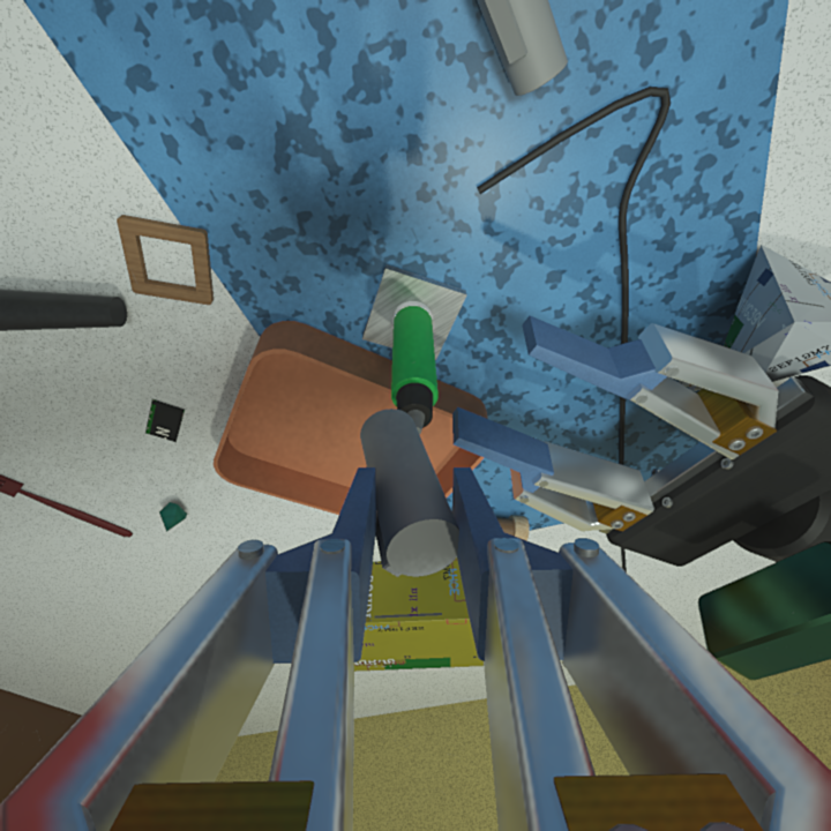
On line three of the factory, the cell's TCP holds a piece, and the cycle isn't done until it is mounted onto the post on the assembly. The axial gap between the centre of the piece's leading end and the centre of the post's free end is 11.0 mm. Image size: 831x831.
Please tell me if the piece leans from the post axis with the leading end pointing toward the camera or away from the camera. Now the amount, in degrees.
Away, 12°

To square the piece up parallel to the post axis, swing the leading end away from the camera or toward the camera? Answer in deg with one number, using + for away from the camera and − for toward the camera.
-12

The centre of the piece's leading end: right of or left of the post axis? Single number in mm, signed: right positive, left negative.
-10.0

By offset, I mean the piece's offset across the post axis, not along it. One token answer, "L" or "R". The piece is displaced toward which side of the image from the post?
L

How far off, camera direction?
10.1 mm too close to the camera.

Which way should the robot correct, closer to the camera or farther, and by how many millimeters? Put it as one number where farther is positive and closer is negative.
+10.1 mm

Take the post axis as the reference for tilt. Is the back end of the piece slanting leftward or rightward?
It slants rightward.

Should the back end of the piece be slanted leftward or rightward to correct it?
It should be slanted leftward.
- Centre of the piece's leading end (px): x=388, y=432
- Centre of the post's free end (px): x=415, y=431
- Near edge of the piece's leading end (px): x=386, y=408
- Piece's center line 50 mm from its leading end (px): x=420, y=534
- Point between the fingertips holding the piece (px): x=414, y=499
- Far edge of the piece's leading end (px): x=389, y=455
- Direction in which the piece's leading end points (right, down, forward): [-0.22, -0.51, 0.83]
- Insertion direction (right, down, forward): [-0.02, -0.68, 0.73]
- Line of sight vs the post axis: 45°
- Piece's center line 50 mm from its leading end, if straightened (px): x=383, y=561
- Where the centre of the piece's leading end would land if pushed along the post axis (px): x=388, y=412
